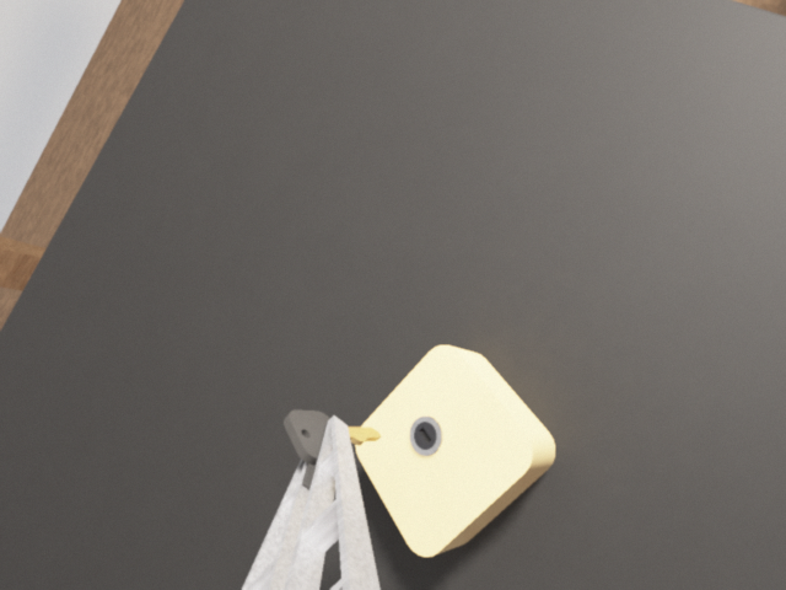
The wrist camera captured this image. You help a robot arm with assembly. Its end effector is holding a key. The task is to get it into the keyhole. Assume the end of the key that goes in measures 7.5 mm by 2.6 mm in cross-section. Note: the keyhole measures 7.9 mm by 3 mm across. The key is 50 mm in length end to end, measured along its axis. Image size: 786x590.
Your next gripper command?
It's lined up and straight, so slide it straight in.
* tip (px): (378, 436)
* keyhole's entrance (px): (425, 435)
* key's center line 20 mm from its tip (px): (348, 436)
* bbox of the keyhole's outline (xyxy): [418, 427, 431, 444]
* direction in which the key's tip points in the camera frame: [0.59, 0.22, 0.78]
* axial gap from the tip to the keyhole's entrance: 38.0 mm
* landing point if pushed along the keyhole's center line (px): (425, 435)
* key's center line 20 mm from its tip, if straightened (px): (348, 436)
